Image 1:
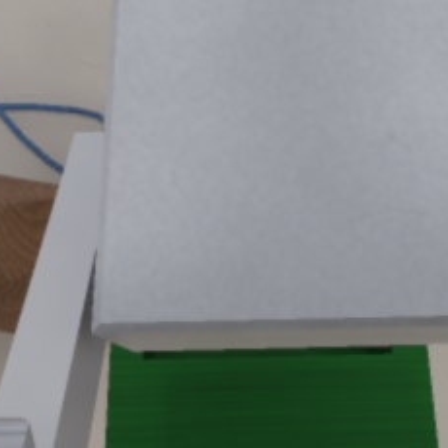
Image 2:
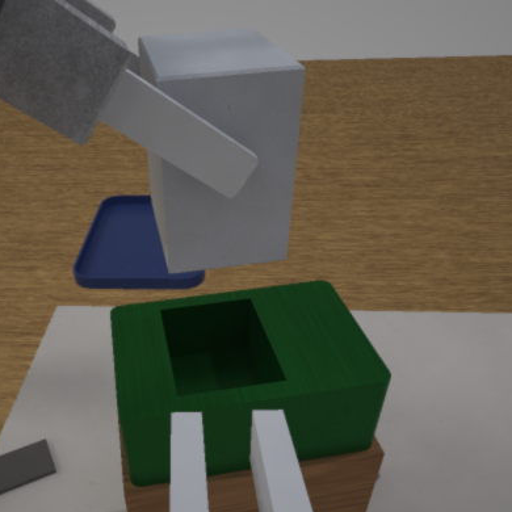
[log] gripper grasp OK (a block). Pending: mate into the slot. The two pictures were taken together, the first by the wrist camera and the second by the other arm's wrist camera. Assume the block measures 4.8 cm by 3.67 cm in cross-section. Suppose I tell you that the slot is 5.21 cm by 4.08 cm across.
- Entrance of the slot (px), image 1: (265, 253)
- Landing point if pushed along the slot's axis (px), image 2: (213, 342)
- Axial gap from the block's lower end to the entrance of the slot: 51.5 mm
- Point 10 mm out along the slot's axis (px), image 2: (217, 323)
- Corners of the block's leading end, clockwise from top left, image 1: (147, 115), (418, 114), (445, 338), (139, 345)
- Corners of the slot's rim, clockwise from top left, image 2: (159, 309), (250, 298), (286, 380), (177, 396)
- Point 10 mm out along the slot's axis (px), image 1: (269, 247)
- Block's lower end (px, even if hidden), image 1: (289, 221)
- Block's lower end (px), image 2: (212, 229)
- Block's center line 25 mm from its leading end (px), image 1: (310, 188)
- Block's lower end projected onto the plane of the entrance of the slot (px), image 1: (266, 262)

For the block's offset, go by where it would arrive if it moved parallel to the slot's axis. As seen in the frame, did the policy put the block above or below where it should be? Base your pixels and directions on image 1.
Below

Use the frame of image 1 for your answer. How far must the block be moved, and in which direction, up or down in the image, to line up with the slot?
1.8 mm up
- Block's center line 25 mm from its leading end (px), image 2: (212, 159)
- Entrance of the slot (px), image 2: (217, 342)

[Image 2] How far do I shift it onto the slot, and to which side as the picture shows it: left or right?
1.7 mm to the right

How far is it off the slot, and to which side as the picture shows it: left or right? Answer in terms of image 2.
1.7 mm to the left
